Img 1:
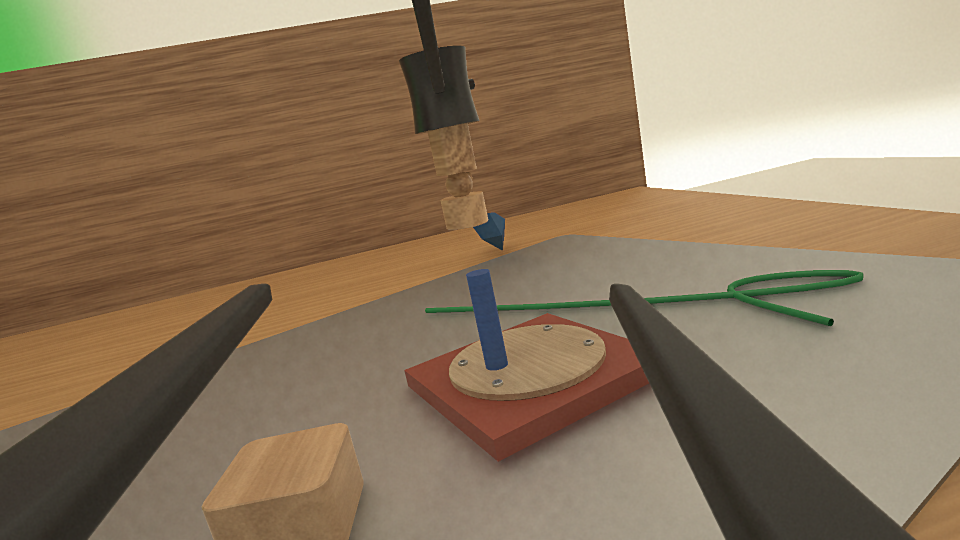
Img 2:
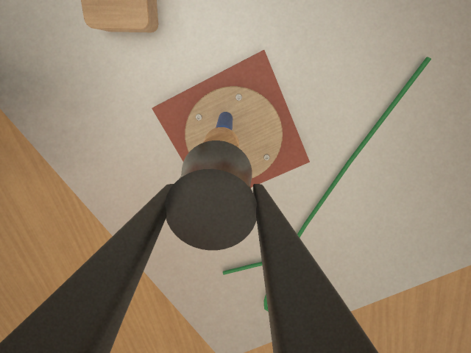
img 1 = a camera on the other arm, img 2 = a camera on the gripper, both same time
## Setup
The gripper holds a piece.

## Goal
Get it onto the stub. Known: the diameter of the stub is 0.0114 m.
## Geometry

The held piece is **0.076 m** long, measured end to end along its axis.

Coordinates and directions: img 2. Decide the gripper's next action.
It's lined up and straight, so push it straight on.
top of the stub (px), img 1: [477, 272]
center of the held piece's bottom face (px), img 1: [467, 224]
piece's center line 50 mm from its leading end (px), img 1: [444, 115]
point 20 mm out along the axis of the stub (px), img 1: [469, 232]
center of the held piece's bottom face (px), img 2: [221, 144]
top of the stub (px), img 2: [223, 134]
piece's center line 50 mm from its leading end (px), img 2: [216, 179]
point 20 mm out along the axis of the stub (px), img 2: [221, 142]
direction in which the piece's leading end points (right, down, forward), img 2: [0.00, -0.39, 0.92]
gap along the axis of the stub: 0.0236 m
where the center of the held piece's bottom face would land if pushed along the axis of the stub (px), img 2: [223, 133]
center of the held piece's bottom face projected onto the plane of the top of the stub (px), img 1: [477, 272]
